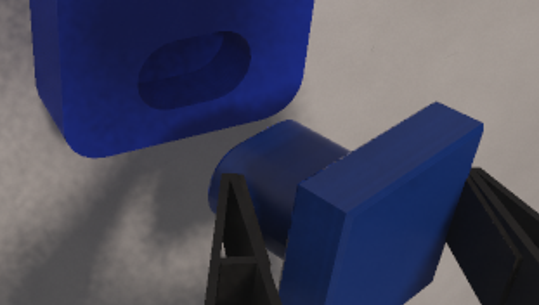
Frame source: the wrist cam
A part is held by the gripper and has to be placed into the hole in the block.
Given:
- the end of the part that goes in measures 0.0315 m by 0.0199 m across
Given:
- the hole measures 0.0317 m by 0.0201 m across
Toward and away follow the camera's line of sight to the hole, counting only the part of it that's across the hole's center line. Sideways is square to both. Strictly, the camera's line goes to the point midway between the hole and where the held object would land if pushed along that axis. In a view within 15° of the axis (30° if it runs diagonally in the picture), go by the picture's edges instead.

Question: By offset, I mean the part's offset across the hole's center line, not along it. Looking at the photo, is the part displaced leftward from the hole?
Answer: Yes

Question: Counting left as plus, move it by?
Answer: -5 mm

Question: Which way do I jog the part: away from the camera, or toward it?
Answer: toward

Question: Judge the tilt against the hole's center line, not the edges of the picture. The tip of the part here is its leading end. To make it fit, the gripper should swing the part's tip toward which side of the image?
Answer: Right

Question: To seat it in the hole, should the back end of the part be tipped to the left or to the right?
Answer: left

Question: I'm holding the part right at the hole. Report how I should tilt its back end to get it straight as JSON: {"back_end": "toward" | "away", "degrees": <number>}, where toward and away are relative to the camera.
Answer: {"back_end": "toward", "degrees": 13}
